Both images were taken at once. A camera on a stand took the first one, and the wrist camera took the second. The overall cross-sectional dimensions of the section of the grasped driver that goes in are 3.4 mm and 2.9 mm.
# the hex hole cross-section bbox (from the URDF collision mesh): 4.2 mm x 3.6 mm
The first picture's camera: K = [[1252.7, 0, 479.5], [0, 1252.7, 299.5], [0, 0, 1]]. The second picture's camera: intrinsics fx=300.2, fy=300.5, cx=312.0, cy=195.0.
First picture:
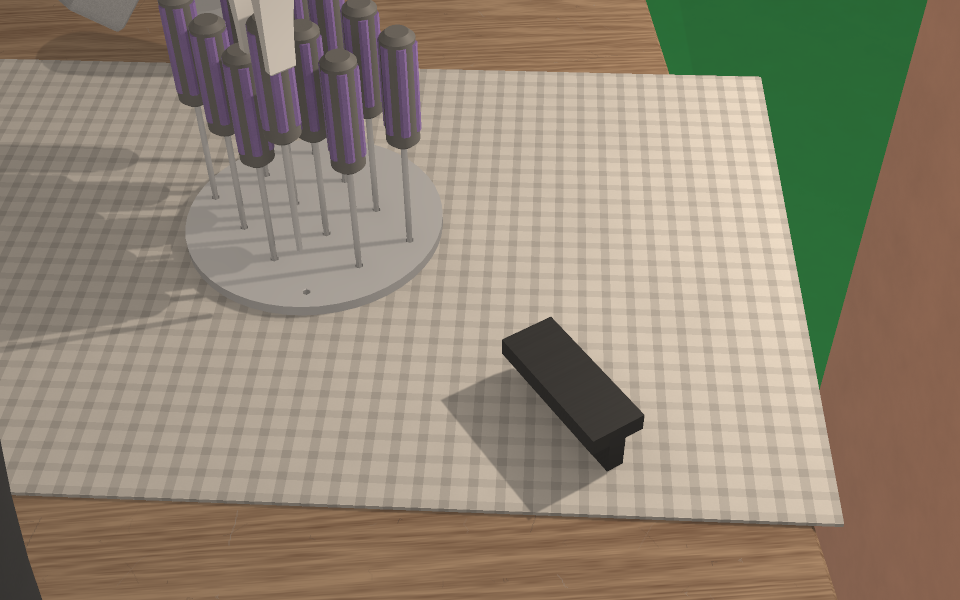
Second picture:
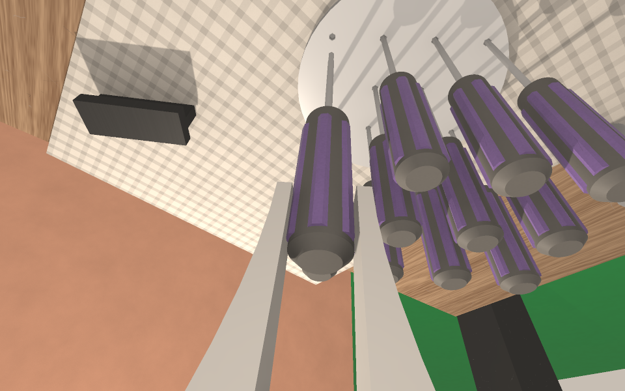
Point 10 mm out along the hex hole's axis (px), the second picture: (332, 42)
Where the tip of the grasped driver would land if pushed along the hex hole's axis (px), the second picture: (332, 36)
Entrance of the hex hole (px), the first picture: (306, 291)

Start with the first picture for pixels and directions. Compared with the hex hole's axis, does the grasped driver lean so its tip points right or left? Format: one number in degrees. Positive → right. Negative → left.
0.0
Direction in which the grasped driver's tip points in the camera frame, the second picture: [0.07, -0.71, 0.70]
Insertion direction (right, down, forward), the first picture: [0.01, 0.71, 0.70]
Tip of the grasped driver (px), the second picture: (331, 54)
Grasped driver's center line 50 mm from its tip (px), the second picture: (329, 96)

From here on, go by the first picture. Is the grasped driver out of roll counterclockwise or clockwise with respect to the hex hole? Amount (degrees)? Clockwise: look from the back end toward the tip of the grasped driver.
Unclear from this view: somewhere between 24.0 degrees clockwise and 21.0 degrees counterclockwise. A closer look or another angle would help.
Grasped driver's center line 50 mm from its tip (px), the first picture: (288, 173)
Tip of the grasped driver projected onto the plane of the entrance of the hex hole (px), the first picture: (306, 291)
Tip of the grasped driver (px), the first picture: (299, 249)
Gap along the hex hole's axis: 30 mm
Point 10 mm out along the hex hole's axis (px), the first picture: (304, 278)
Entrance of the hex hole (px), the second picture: (332, 36)
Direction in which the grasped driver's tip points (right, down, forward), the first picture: [0.01, 0.71, 0.70]
